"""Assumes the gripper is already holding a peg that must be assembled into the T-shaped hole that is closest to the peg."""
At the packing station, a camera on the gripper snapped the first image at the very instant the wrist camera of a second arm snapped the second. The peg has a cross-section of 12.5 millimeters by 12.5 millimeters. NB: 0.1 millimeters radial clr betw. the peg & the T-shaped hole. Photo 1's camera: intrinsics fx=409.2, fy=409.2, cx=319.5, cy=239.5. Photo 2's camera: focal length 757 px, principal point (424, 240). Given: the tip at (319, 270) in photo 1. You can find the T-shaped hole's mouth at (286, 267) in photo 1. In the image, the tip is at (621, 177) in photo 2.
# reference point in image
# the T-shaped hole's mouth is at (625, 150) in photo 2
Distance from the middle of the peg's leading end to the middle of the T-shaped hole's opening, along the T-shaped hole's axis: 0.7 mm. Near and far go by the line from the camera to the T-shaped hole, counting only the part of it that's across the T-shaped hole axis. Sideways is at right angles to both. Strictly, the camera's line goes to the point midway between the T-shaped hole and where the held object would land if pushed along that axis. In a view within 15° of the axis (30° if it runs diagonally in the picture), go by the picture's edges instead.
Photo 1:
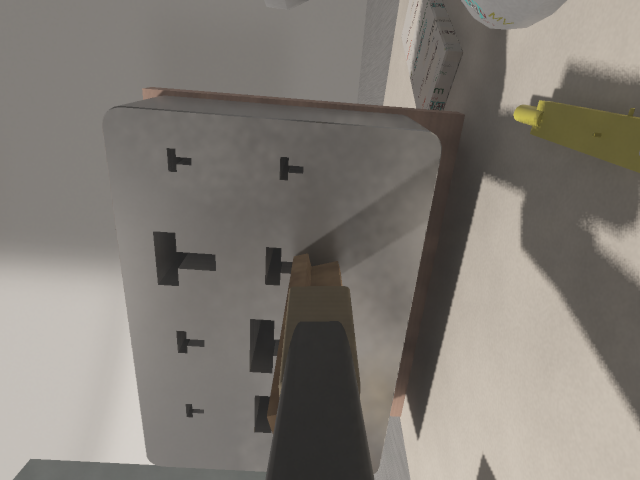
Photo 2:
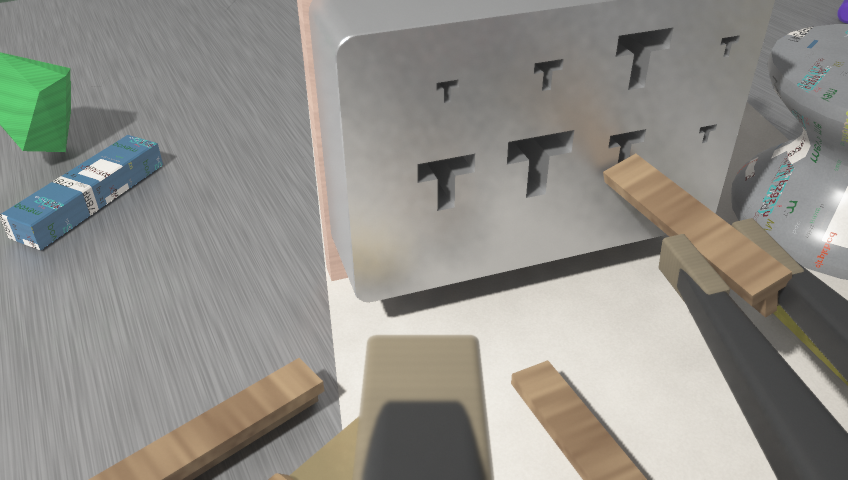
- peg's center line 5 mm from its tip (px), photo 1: (319, 277)
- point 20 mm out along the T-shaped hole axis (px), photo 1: (281, 304)
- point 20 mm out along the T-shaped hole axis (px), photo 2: (660, 182)
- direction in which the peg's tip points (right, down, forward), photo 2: [-0.41, -0.55, 0.73]
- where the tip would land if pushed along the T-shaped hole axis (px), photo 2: (620, 176)
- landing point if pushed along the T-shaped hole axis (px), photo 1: (319, 269)

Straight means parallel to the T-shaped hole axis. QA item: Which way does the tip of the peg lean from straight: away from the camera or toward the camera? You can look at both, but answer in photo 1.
The tip leans 5° away from the camera.

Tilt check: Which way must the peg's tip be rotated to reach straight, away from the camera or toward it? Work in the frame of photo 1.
The tip must be rotated 5° toward the camera.

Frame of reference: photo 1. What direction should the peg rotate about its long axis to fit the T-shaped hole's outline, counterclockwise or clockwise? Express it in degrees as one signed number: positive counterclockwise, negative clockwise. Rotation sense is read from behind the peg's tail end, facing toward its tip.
-18

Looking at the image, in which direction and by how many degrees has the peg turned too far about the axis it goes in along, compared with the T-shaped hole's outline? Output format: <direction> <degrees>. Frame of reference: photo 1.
counterclockwise 18
